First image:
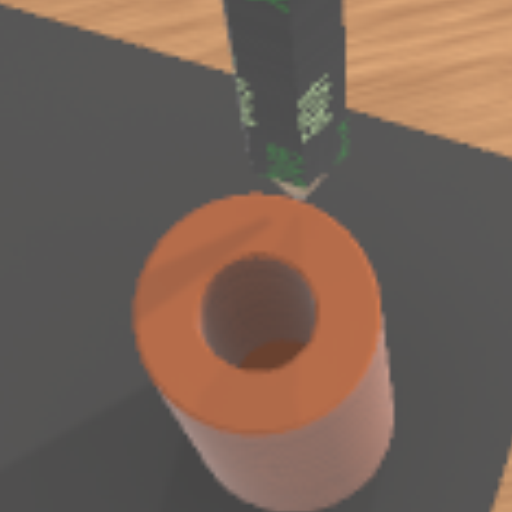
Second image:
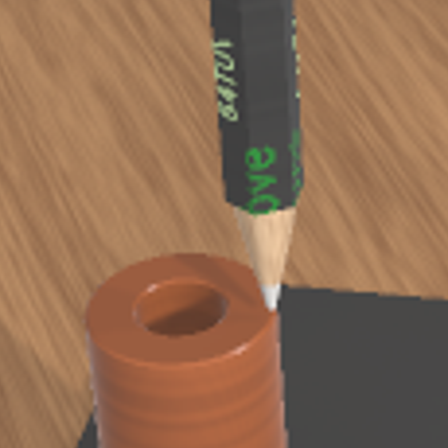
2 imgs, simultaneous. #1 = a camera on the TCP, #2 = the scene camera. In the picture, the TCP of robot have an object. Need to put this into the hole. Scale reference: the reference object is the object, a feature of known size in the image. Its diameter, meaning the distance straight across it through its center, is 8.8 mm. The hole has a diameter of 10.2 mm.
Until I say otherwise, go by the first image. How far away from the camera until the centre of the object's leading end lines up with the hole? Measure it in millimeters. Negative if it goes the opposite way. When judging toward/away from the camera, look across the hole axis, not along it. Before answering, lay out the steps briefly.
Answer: The first image: bottom at (300, 195), hole at (256, 313)
The second image: bottom at (271, 307), hole at (180, 306)
Let g be the gap along the axis, d the offset away from the first image's camera, and s the offset to the right in the first image
s ≈ 6.4 mm
In the first image it looks 8.2 mm out along the axis: 0.26 g + 0.96 d - 0.06 s = 8.2
In the second image it looks -1.0 mm out along the axis: 0.81 g + 0.16 d - 0.57 s = -1.0
Solving: g = 1.6 mm, d = 8.5 mm
=> -8.5
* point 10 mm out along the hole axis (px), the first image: (245, 283)
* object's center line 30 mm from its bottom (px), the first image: (288, 71)
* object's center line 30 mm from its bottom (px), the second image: (257, 79)
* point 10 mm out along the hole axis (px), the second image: (173, 232)
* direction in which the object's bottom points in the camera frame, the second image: [0.03, 0.81, 0.59]
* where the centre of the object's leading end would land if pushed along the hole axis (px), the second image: (272, 319)
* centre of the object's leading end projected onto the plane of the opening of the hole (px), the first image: (301, 201)
